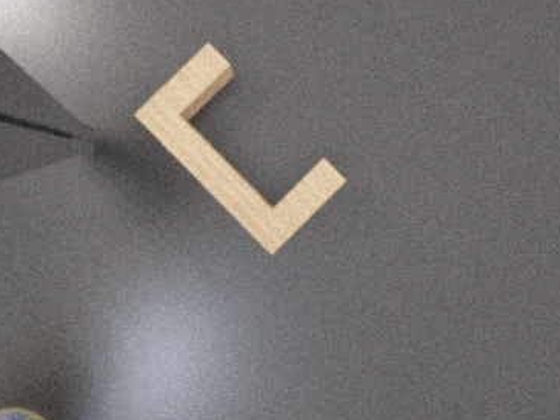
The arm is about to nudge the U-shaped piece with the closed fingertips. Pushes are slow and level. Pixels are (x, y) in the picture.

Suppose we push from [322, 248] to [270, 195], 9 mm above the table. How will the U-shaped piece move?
It slides along with almost no turn.
